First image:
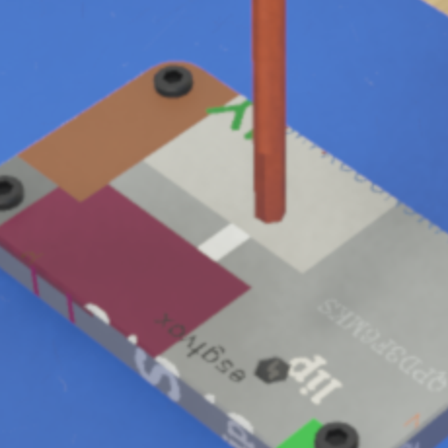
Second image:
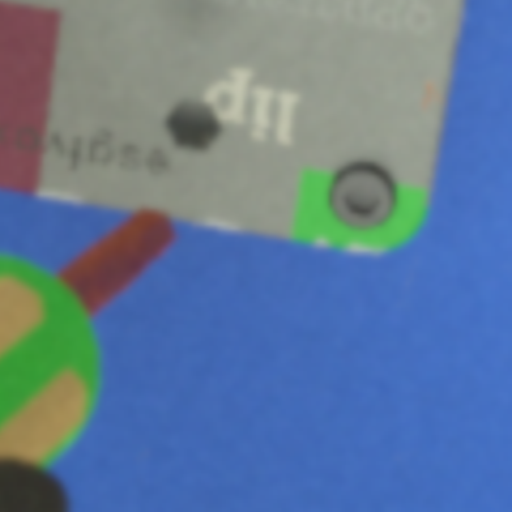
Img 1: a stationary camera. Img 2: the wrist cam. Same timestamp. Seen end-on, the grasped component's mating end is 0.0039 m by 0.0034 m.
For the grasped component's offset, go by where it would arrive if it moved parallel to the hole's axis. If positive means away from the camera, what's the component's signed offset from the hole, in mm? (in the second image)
-1 mm
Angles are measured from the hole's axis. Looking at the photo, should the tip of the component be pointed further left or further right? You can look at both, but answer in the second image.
It should be pointed further left.
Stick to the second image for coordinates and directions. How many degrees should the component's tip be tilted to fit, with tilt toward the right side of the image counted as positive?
-9°
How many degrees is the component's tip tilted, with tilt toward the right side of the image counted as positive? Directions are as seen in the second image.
9°
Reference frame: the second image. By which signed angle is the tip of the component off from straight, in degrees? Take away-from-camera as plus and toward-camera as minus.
+8°
